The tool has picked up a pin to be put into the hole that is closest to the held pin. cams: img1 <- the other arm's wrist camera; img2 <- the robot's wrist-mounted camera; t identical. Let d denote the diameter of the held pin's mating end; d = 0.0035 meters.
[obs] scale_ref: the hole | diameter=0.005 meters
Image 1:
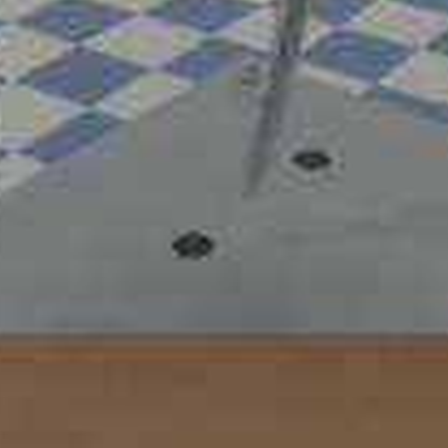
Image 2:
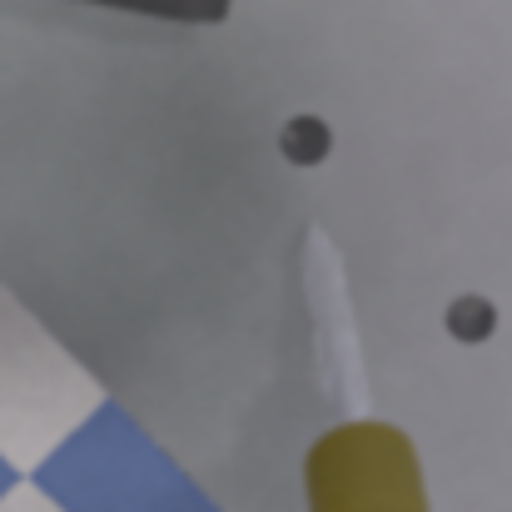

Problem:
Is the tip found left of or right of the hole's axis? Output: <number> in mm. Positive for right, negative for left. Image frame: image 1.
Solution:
6

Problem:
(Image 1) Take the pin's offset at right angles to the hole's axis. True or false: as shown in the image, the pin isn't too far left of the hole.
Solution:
True

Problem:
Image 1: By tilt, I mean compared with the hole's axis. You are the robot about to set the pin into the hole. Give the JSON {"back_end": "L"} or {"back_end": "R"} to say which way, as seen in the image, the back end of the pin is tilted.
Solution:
{"back_end": "R"}

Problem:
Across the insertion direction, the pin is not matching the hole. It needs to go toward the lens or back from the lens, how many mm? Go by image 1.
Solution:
Toward the lens, 2 mm.

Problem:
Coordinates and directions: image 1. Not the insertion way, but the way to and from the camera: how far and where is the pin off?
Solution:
2 mm too far from the camera

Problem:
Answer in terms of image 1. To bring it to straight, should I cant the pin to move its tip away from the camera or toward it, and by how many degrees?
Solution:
Tip away from the camera, 7°

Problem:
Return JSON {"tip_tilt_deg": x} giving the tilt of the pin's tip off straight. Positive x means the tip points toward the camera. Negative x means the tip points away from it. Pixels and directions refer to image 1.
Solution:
{"tip_tilt_deg": 7}
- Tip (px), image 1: (246, 198)
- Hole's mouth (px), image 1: (193, 245)
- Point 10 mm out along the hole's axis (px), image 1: (192, 171)
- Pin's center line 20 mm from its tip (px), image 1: (287, 36)
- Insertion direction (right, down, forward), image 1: [-0.03, 0.89, 0.46]
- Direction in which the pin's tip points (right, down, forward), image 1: [-0.24, 0.91, 0.33]
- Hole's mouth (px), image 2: (305, 140)
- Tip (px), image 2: (314, 225)
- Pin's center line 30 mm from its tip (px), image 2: (356, 445)
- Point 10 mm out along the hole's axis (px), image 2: (309, 178)
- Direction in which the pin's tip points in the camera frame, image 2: [-0.10, -0.38, 0.92]
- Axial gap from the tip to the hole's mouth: 5 mm
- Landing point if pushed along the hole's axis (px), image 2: (312, 204)
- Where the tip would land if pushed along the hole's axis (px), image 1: (246, 236)

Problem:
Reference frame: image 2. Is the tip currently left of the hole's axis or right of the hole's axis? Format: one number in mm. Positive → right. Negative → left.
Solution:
0

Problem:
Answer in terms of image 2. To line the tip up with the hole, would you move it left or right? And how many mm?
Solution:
0 mm

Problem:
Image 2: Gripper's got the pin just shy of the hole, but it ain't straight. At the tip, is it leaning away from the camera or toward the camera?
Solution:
Toward
